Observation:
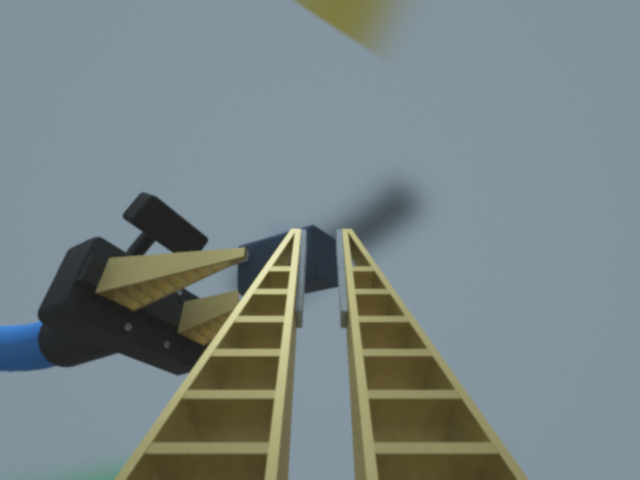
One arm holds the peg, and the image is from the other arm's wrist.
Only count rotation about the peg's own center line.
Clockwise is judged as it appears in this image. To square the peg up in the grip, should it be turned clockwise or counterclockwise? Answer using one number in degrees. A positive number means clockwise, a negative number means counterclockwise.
17
